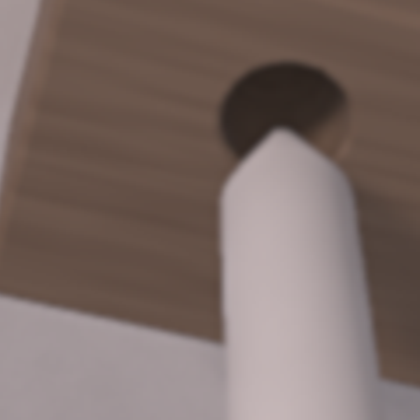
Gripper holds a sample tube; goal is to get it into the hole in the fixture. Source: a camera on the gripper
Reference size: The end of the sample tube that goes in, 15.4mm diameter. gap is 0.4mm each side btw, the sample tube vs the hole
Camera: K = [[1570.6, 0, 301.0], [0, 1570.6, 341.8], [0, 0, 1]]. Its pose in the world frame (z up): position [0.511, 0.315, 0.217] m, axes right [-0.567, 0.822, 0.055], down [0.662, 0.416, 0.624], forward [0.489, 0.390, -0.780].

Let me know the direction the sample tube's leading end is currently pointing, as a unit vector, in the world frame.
[0.00, 0.00, -1.00]
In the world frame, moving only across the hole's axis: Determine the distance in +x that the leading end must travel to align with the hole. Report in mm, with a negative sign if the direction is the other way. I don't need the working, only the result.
-2.1
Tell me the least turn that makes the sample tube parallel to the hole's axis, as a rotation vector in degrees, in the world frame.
[0, 0, 0]
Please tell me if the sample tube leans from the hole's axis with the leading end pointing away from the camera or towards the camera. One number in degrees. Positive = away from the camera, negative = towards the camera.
0.0
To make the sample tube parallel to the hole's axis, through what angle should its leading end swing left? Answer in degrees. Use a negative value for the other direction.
0.0
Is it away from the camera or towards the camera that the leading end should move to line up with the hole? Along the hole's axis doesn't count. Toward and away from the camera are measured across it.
Towards
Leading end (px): [282, 144]
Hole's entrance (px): [286, 123]
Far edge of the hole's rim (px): [291, 178]
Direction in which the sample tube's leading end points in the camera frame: [-0.06, -0.62, 0.78]
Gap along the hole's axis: 1.2 mm
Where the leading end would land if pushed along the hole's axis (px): [281, 138]
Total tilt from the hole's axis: 0.0 degrees
